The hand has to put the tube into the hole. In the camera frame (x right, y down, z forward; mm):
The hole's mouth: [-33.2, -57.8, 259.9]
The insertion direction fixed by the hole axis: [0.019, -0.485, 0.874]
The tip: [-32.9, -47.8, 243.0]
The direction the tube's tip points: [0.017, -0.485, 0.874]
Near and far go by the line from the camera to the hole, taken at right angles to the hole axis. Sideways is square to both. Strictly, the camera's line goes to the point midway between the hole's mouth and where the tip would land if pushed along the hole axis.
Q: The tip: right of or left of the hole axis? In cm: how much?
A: right, 0.1 cm

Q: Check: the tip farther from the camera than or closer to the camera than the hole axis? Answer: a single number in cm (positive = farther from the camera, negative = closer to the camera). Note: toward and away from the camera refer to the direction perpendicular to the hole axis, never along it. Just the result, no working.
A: 0.0

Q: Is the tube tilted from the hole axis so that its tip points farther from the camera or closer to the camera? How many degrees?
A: 0 degrees
